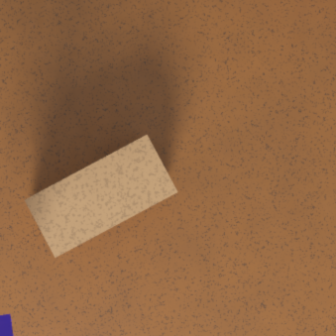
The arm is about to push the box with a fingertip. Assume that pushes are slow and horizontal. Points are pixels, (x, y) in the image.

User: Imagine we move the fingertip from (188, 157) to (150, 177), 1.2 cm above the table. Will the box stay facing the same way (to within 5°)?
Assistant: Yes
